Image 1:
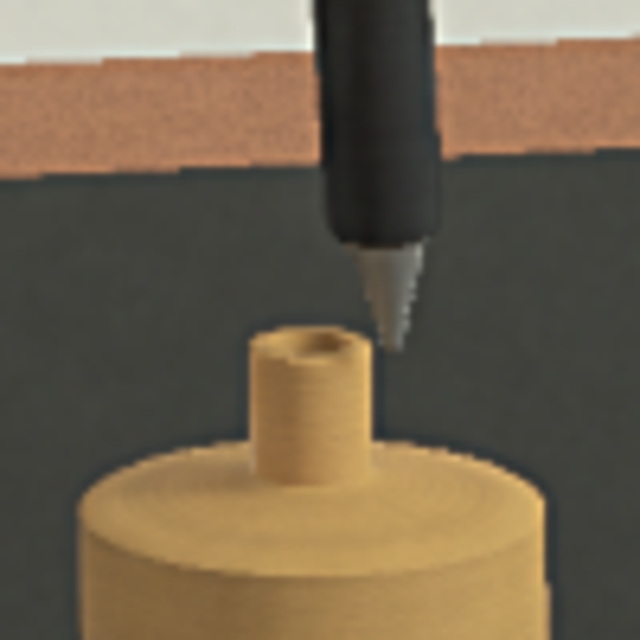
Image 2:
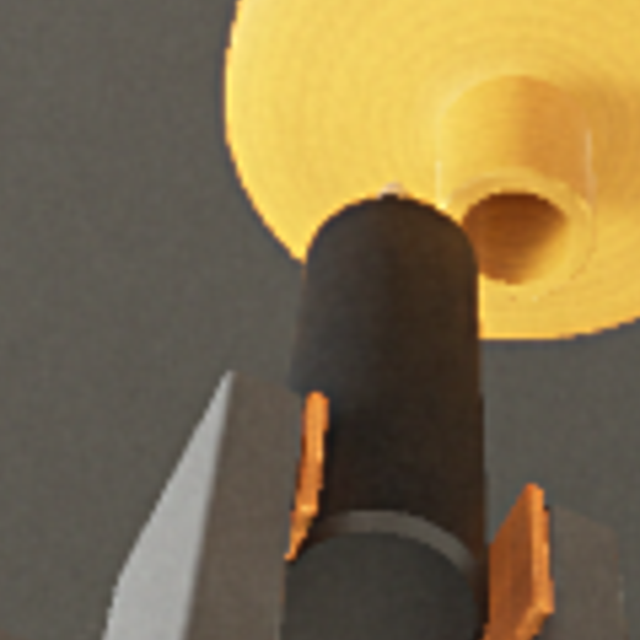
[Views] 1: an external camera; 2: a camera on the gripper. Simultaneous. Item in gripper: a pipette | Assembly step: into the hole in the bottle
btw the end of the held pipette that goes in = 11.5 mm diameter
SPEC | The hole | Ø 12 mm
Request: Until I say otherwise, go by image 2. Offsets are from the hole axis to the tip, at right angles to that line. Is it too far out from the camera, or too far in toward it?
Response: Too far in toward the camera, 6.4 mm.
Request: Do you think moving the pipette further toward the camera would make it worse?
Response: Yes
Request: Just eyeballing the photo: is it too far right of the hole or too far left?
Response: It's too far left.
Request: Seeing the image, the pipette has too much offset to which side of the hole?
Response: The left
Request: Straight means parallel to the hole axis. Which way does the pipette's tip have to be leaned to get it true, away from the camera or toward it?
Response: Toward
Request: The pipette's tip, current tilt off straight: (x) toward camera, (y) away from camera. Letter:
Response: y
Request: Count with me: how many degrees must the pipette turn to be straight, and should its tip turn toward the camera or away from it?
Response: 10 degrees, toward the camera.
